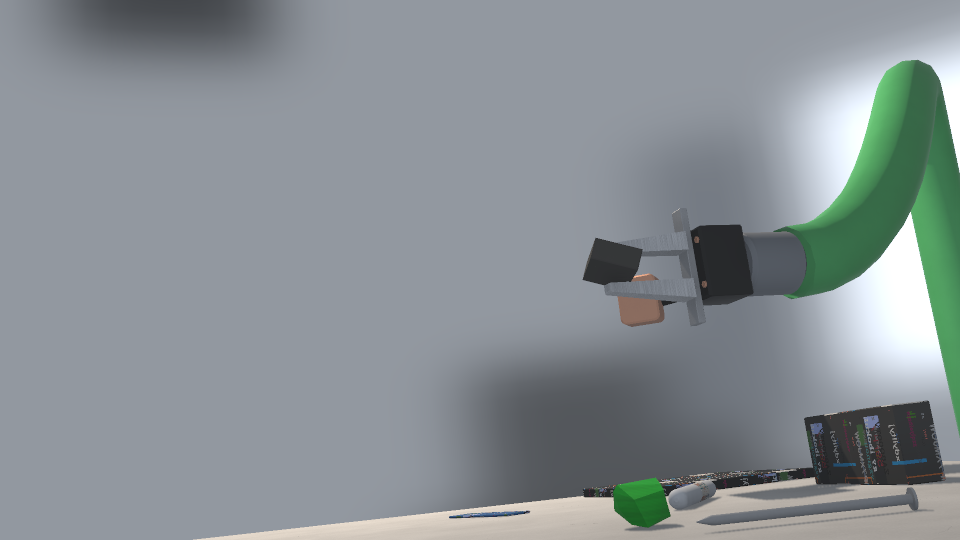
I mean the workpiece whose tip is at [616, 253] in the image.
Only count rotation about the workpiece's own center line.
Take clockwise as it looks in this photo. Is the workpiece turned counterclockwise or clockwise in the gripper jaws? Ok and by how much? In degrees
clockwise, 21°

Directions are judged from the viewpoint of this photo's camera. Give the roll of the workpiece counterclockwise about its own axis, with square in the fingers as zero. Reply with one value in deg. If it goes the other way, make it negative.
-21
